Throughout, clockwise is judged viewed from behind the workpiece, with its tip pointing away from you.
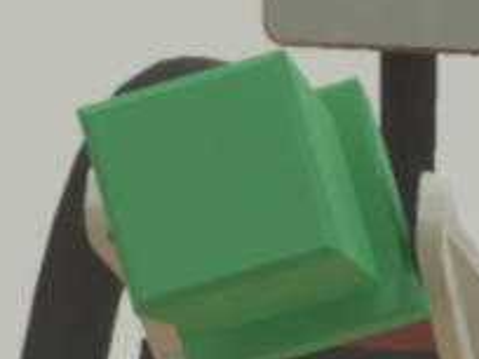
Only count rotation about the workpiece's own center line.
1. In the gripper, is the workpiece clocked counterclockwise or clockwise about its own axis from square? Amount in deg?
19 deg clockwise
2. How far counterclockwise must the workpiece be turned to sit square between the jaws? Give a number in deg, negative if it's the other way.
+19
